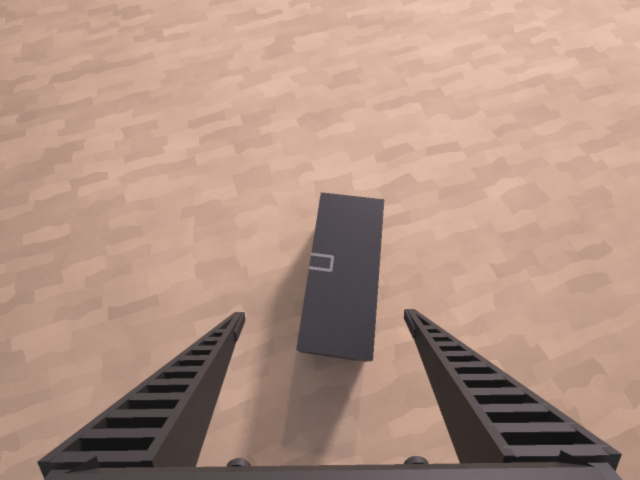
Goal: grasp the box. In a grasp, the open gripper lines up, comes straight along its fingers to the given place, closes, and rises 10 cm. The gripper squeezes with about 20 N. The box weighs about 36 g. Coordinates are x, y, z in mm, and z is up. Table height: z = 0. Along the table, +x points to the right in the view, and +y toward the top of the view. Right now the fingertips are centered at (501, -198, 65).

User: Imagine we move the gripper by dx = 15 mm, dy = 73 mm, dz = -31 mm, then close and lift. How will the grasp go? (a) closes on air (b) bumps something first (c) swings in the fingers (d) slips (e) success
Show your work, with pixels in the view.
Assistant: Open fingertips: (289, 206) and (404, 204)
Their height above the table: 34 mm
Way in: clear.
The fingers overlap it by 7 mm from their tips.
Width at the pads: 40 mm
Once gripped, the pads press on it about 10° from head-on.
Weight: about 36 g
Center of mass: (342, 276)
The pads can hold that.
Answer: e

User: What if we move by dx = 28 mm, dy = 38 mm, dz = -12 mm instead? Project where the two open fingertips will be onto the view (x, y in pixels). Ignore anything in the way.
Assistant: (308, 247) and (443, 245)

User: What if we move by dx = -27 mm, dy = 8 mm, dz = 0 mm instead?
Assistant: (189, 298) and (344, 295)

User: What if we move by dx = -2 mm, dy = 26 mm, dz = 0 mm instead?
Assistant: (245, 261) and (394, 258)

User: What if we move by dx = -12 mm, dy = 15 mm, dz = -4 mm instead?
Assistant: (224, 286) and (373, 283)

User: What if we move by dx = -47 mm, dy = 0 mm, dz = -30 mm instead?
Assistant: (171, 324) and (303, 322)

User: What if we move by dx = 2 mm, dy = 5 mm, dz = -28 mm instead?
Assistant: (262, 314) and (394, 312)

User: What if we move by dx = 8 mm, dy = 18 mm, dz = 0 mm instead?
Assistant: (265, 278) and (417, 275)

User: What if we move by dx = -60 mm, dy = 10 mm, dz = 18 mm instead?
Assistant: (94, 284) and (267, 281)
